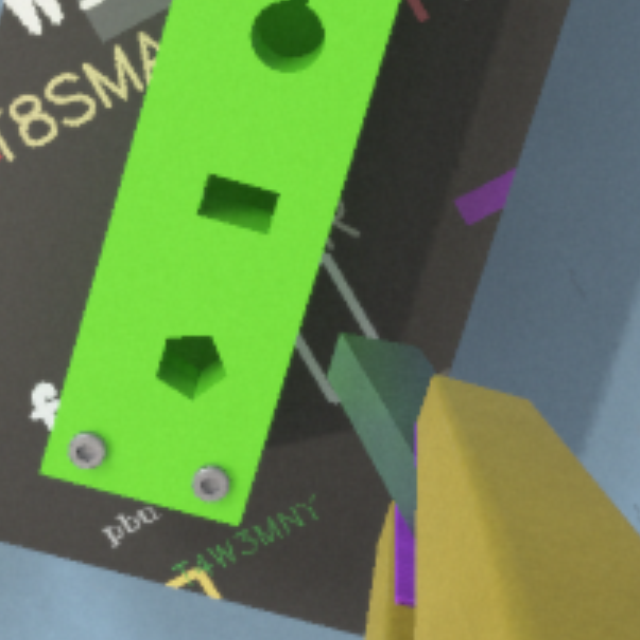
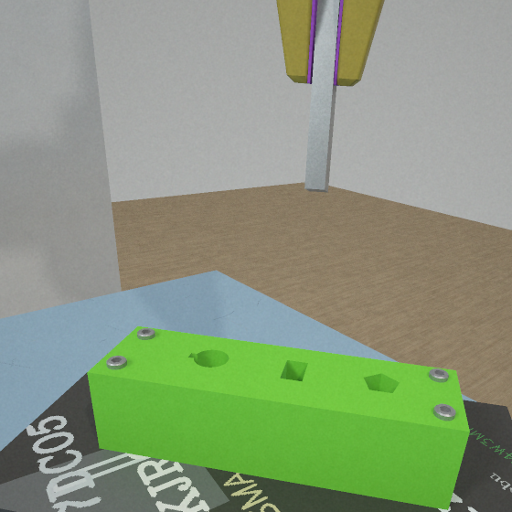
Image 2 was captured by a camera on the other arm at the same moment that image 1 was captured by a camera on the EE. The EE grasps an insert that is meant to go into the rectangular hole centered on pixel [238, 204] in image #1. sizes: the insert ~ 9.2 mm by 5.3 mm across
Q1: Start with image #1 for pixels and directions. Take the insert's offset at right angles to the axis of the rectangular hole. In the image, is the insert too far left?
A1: No
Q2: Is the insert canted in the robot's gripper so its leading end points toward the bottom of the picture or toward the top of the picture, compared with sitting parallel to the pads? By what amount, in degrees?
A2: 1.8° down
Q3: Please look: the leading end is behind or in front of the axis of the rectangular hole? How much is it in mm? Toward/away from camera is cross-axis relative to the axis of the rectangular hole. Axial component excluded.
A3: 2.2 mm behind
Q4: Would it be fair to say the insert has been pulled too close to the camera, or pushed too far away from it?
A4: pushed
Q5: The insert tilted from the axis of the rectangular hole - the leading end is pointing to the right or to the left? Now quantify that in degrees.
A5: 14.4° left
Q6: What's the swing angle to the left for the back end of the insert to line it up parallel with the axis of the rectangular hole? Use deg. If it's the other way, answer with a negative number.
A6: 14.4
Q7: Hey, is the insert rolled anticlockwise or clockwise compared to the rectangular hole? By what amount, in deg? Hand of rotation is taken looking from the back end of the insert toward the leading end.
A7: 0.0°
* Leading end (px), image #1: (373, 361)
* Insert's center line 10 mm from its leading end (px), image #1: (395, 398)
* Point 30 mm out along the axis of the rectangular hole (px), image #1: (216, 271)
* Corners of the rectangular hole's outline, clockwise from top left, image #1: (208, 172), (280, 193), (268, 235), (196, 214)
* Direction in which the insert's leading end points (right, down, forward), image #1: [-0.28, -0.23, 0.93]
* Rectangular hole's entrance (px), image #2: (294, 370)
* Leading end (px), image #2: (316, 190)
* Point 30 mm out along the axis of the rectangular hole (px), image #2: (301, 268)
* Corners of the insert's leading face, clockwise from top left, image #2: (304, 188), (324, 189), (328, 192), (309, 191)
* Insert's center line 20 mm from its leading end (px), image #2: (322, 111)
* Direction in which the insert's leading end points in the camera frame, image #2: [-0.07, 0.97, 0.22]
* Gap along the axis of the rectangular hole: 45.7 mm
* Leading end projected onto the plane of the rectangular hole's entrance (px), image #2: (305, 339)
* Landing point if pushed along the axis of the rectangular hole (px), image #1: (376, 242)
